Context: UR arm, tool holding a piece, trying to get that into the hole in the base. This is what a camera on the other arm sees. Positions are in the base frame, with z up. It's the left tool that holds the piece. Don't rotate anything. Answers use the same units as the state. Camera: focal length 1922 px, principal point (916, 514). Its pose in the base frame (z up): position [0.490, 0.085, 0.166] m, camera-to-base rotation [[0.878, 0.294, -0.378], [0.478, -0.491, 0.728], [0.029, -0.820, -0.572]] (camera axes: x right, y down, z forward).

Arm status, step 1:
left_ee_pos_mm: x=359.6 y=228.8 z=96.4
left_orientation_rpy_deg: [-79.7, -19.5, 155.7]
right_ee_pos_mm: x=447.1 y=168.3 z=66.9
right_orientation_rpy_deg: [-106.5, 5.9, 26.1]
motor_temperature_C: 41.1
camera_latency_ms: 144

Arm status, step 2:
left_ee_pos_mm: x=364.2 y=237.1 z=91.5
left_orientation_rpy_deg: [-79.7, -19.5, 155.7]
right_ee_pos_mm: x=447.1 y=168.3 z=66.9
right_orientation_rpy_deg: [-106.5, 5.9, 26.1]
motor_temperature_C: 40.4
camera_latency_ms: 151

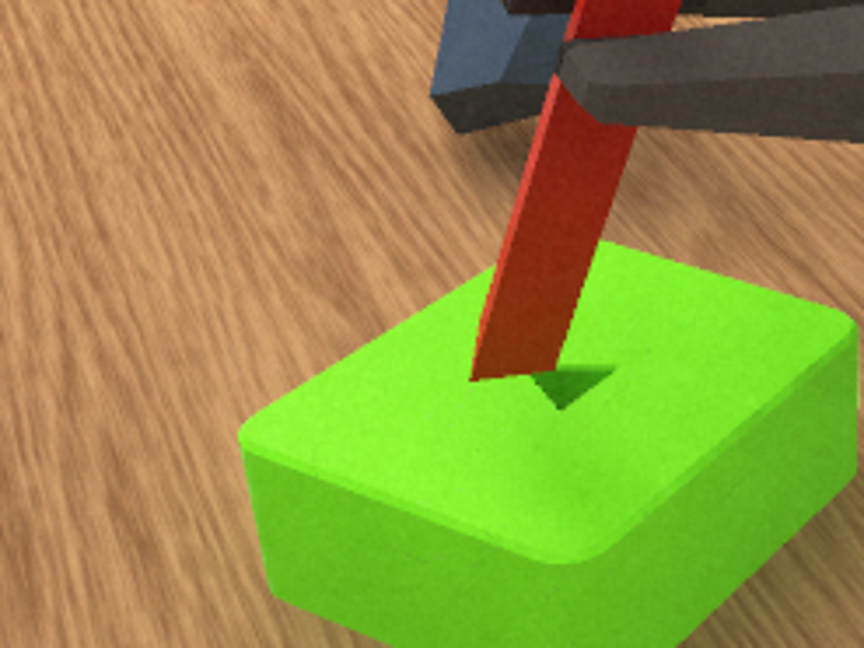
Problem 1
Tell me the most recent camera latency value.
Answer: 151 ms
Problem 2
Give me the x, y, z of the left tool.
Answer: x=364.2 y=237.1 z=91.5
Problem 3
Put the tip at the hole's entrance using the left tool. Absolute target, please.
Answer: x=364.0 y=249.6 z=81.8
